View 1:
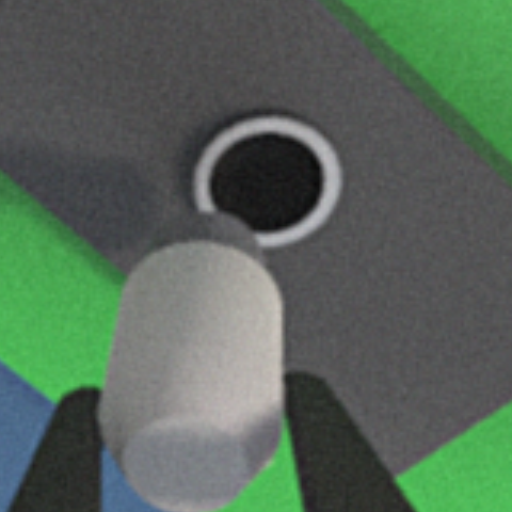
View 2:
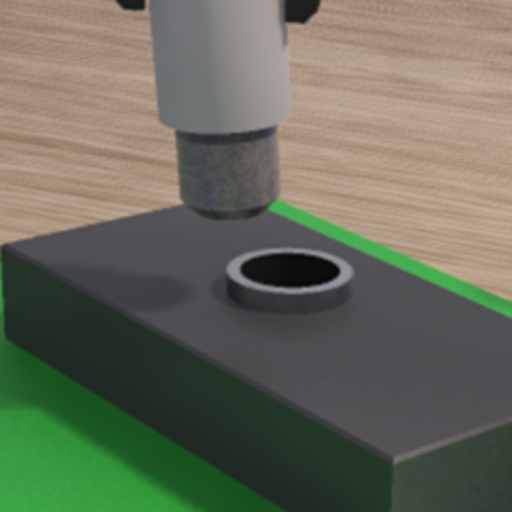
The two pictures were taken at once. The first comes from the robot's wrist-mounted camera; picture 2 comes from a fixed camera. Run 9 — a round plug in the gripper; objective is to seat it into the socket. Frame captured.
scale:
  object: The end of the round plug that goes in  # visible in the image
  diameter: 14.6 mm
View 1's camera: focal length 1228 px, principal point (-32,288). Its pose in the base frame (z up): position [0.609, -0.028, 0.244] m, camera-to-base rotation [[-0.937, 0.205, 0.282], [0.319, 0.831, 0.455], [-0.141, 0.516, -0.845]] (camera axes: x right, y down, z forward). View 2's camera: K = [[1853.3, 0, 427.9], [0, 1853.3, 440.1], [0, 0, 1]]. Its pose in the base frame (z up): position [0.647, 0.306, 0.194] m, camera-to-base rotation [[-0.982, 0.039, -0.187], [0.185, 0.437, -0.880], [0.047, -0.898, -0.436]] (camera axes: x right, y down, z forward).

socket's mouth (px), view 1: (266,184)
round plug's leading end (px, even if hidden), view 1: (205,253)
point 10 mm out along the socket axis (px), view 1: (271,219)
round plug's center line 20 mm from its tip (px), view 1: (197,339)
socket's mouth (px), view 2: (290,270)
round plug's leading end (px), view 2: (231,209)
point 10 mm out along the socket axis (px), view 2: (291,206)
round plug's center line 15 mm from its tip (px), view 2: (224,107)
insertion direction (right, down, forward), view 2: [-0.05, 0.90, 0.44]
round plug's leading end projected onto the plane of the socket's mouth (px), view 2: (231,277)
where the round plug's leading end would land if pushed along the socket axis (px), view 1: (203,214)

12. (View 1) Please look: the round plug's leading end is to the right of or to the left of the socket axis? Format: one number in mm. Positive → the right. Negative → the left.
-9

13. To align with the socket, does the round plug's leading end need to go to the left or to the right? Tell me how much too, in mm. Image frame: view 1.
9 mm right

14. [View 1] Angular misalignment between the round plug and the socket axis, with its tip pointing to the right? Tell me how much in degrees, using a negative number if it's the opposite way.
4

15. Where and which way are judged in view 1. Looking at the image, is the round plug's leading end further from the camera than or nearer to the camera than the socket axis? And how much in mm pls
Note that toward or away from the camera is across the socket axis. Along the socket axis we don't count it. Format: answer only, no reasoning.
4 mm further

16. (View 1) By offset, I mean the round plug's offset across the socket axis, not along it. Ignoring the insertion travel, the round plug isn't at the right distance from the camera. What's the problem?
It's too far from the camera.
